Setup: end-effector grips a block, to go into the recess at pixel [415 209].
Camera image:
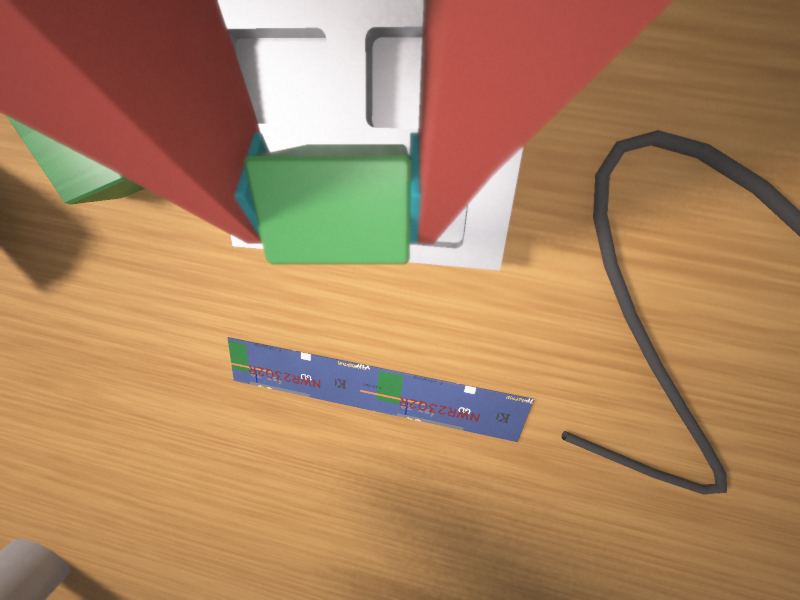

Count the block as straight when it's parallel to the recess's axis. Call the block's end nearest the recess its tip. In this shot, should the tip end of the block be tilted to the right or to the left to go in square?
It should be tilted to the right.

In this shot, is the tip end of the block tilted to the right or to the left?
It's tilted to the left.

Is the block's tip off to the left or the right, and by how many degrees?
The left, 9°

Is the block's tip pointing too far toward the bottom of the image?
No

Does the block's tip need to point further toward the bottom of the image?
Yes

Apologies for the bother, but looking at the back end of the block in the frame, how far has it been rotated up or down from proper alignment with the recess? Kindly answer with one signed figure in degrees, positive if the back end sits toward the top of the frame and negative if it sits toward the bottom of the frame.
-5°

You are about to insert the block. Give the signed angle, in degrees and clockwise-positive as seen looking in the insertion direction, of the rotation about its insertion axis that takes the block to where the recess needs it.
+2°

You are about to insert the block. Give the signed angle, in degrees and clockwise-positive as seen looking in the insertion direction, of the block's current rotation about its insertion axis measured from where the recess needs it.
-2°

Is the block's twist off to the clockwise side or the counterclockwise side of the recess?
counterclockwise

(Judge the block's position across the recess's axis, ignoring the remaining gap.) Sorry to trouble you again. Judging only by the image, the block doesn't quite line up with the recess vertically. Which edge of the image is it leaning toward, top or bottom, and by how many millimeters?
Top, 8 mm

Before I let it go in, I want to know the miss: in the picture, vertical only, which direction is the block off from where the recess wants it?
Up

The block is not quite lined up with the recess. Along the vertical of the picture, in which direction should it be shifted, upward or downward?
Downward

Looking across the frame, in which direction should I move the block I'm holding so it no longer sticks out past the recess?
To the right.

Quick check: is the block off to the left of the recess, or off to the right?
It's off to the left.

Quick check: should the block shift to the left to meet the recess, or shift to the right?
It should shift to the right.
